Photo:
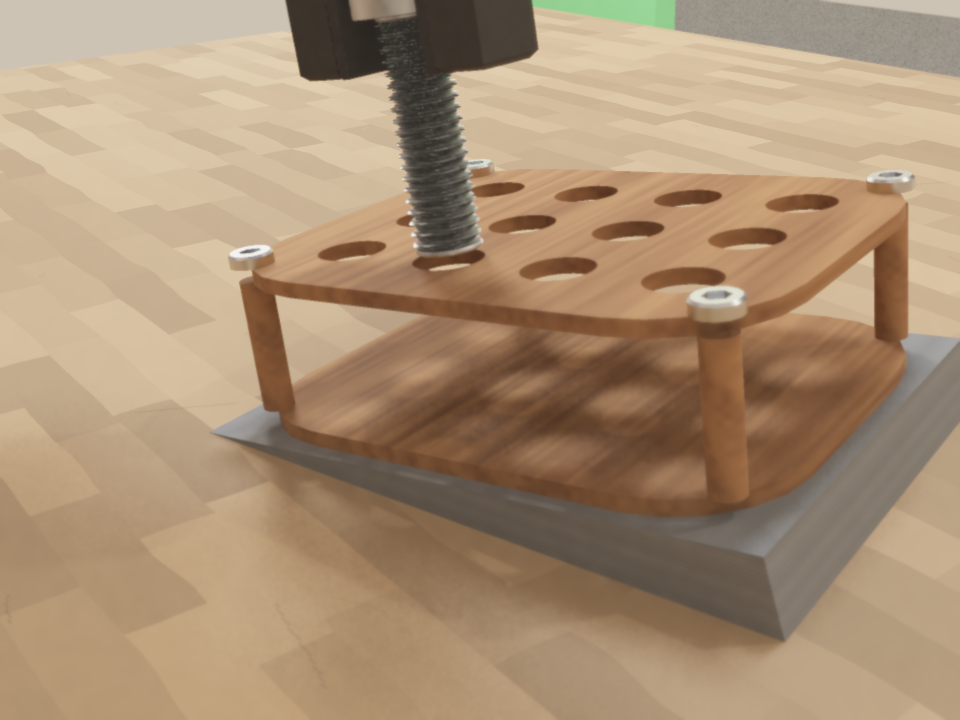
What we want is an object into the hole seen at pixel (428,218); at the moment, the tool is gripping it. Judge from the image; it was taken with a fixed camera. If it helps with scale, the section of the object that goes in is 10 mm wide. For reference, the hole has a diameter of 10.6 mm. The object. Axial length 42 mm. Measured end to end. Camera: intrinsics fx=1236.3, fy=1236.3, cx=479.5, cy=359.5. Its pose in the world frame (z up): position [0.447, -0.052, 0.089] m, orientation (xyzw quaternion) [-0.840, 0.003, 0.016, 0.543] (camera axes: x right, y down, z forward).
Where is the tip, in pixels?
[449, 249]
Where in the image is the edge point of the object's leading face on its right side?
[482, 243]
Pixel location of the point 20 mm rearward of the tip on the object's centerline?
[425, 109]
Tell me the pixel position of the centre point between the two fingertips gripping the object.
[414, 70]
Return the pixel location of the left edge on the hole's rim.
[395, 222]
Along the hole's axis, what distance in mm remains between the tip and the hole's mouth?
1.2 mm
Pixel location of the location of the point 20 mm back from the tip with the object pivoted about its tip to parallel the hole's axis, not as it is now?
[430, 109]
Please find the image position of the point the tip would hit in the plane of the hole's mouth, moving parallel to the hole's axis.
[450, 257]
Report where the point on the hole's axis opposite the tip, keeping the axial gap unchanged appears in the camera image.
[427, 210]
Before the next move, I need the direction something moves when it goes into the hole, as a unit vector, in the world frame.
[0.09, -0.06, -0.99]
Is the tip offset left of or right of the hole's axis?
right
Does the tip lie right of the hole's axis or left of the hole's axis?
right
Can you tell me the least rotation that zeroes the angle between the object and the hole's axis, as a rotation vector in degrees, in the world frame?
[2, 2, 0]
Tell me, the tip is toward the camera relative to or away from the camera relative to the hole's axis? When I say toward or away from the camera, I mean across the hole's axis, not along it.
toward
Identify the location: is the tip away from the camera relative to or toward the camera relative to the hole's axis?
toward
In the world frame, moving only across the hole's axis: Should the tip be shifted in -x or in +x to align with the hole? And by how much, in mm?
4.6 mm -x
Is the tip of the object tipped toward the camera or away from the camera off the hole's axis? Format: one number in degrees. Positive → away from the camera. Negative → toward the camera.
-2
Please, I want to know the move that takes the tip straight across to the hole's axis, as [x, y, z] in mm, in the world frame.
[-4.6, 25.1, -2.0]
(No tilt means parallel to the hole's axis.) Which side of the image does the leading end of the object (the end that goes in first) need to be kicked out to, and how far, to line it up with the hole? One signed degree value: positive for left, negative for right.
2°
